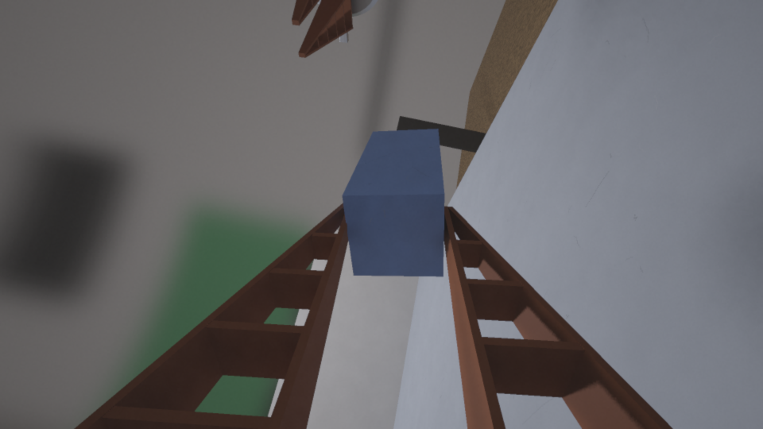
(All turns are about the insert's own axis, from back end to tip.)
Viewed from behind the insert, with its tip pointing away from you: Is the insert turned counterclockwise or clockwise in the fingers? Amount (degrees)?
counterclockwise, 5 degrees
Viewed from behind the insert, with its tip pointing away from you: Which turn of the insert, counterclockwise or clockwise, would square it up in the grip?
clockwise
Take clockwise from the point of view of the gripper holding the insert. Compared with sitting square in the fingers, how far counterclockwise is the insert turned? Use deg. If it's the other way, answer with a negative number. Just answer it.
5
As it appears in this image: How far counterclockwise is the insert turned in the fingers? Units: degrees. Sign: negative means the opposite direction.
5
